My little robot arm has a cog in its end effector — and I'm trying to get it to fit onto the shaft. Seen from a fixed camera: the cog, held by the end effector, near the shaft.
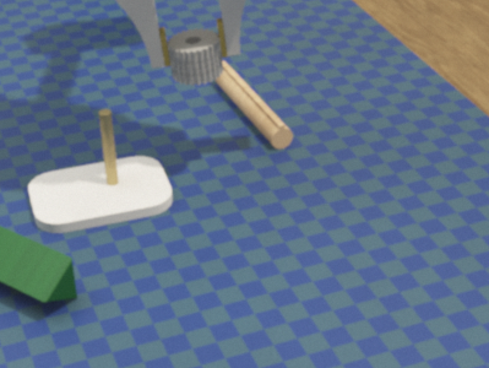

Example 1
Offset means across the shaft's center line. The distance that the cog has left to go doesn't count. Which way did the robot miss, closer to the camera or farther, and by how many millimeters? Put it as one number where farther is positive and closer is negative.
+11.2 mm
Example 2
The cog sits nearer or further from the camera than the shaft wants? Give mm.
Further, 11.2 mm.
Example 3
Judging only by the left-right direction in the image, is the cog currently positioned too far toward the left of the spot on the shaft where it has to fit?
No
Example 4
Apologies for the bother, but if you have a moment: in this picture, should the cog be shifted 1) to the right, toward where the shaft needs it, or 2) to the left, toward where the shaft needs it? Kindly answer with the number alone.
2
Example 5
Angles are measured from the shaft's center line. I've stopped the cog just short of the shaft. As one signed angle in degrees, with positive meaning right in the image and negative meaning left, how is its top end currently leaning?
-4°
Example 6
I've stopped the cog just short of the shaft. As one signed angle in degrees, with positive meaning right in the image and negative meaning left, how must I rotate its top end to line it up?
4°
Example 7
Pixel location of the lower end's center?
(197, 72)
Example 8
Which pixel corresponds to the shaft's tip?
(104, 112)
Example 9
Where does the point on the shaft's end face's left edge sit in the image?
(98, 112)
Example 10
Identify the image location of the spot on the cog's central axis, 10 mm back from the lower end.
(194, 52)
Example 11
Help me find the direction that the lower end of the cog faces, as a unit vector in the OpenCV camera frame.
[0.12, 0.84, 0.52]
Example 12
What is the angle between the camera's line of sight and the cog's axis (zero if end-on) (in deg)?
62
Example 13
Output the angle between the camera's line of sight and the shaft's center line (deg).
61
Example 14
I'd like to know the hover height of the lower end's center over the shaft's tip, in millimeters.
9.2
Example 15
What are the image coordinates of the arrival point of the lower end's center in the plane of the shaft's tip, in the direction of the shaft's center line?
(198, 91)
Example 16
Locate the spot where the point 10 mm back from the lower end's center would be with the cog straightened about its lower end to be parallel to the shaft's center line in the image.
(196, 51)
